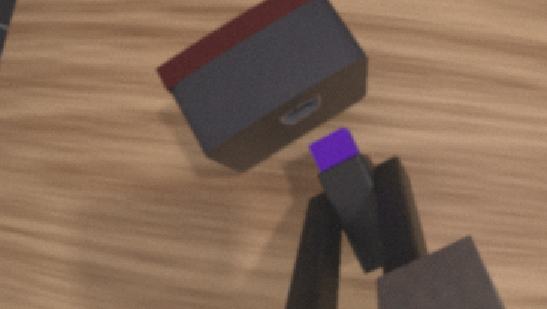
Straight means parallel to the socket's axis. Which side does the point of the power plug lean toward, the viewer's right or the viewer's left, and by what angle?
The viewer's right, 6°

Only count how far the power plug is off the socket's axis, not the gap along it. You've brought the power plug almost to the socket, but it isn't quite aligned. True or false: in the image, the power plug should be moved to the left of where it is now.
True
